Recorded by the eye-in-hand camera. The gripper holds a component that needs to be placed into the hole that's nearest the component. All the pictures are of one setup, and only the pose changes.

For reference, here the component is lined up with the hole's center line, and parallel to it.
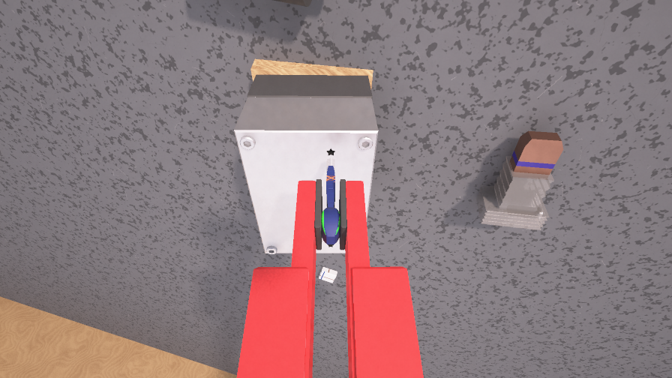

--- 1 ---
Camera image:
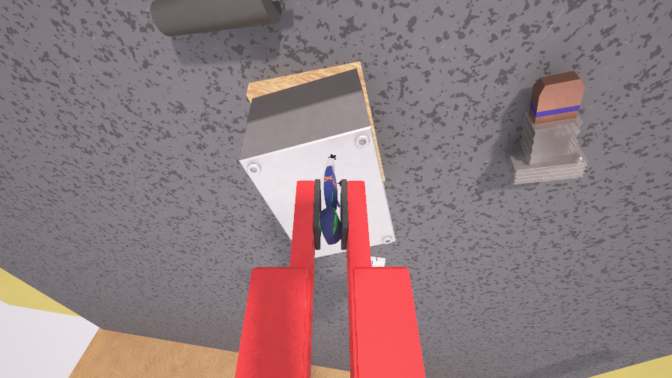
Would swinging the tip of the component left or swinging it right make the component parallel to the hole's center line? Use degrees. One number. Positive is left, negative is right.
+3
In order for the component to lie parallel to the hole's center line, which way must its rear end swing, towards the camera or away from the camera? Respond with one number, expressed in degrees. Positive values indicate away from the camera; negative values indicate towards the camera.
+2
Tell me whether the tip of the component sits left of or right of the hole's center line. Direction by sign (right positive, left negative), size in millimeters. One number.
-1
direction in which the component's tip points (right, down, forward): [-0.01, -0.69, 0.73]
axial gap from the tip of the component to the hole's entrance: 7 mm
